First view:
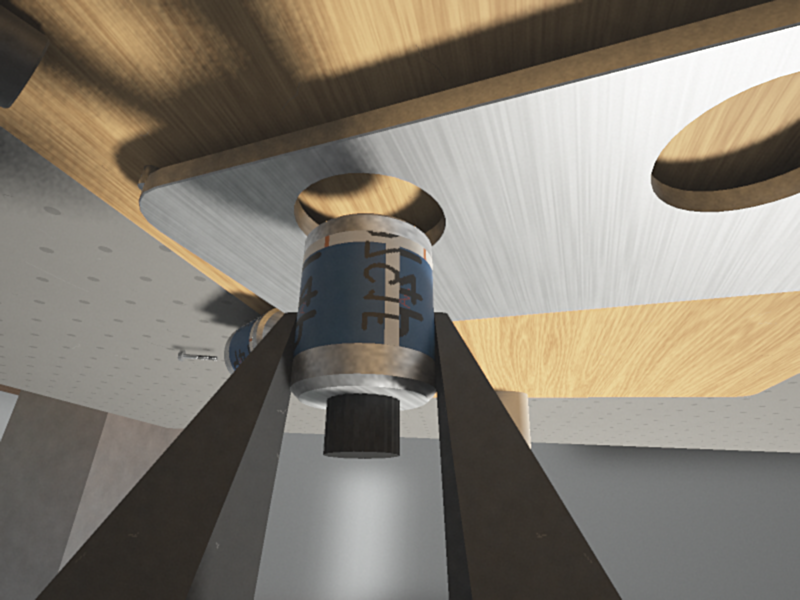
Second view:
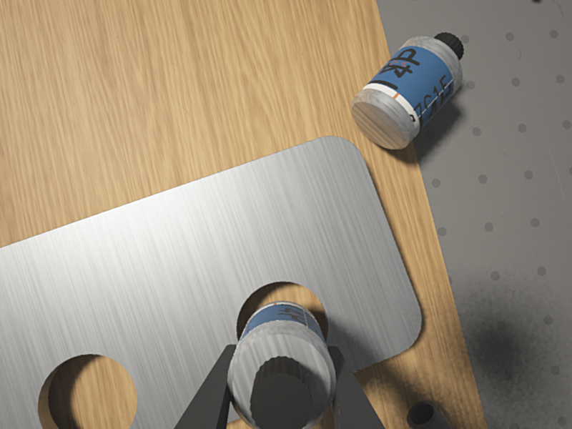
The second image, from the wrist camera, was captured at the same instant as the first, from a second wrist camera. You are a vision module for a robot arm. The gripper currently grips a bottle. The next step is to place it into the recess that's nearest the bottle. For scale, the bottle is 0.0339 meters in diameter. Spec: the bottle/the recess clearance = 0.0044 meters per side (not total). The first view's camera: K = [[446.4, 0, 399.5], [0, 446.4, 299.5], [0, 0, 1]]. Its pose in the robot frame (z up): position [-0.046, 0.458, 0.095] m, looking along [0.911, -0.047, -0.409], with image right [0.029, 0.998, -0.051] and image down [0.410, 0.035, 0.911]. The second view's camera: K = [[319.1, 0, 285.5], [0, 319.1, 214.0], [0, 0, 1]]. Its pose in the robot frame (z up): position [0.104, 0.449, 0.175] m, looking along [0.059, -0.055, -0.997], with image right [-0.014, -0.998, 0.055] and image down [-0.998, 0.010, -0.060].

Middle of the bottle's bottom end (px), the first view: (368, 245)
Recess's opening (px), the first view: (370, 223)
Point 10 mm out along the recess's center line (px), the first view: (367, 253)
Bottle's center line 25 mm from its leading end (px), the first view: (365, 332)
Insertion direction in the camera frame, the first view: [0.05, -0.91, 0.41]
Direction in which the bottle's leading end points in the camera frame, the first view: [0.00, -0.91, 0.41]
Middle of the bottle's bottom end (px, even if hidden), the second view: (282, 338)
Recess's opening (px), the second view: (282, 327)
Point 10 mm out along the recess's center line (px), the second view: (283, 334)
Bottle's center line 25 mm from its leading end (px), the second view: (282, 361)
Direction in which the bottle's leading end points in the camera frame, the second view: [0.00, 0.06, 1.00]
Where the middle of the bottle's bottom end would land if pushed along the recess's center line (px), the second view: (281, 332)
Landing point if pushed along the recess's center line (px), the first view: (371, 218)
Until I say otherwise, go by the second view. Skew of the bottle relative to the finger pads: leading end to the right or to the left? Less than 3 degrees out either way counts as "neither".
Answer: neither
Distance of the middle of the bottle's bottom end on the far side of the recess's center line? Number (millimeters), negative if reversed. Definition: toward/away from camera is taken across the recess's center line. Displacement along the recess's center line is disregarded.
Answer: 2.1
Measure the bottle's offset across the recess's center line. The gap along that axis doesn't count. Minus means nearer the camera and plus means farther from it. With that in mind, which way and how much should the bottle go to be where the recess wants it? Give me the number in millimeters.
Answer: -2.1 mm
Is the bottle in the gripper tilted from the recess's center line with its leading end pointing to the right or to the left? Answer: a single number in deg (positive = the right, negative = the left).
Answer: 2.8
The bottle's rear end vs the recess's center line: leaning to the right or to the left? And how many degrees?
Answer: 2.8 degrees left
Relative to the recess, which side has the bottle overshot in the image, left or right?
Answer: Left
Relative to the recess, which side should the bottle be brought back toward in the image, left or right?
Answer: Right
